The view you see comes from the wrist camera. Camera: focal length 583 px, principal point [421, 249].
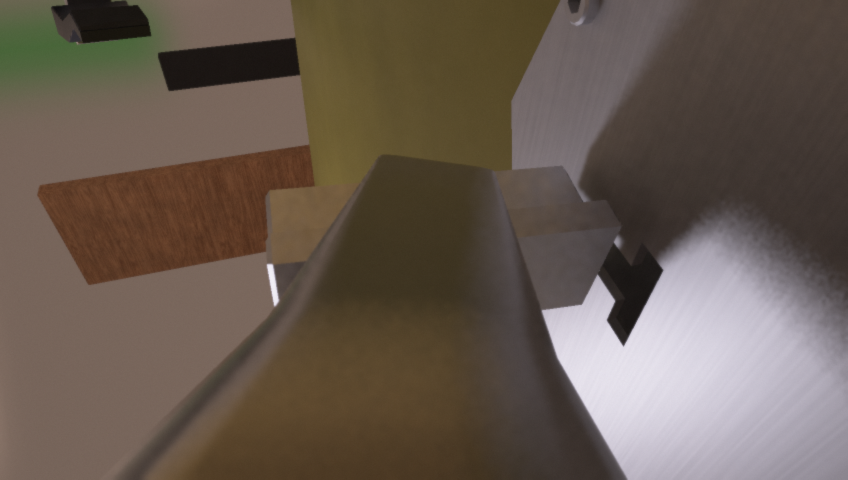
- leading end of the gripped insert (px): [580, 223]
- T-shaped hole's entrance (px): [610, 265]
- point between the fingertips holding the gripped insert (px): [428, 222]
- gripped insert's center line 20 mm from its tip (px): [450, 237]
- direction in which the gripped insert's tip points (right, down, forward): [0.97, -0.11, 0.20]
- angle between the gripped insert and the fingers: 71°
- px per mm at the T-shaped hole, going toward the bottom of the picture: 6.8
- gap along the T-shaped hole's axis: 3.0 mm
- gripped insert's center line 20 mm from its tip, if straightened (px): [453, 248]
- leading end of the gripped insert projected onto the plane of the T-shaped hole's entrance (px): [598, 219]
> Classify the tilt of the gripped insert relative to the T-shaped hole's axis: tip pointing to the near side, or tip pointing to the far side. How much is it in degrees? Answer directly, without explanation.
near side, 1°
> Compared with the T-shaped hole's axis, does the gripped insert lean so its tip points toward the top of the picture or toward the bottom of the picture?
down
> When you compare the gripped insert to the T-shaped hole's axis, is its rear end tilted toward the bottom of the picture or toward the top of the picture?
up
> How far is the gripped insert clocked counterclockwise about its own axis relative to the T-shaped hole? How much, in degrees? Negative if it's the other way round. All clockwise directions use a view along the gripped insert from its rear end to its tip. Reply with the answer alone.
-3
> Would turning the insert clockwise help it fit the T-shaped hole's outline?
No.
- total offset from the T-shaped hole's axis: 7.1 mm
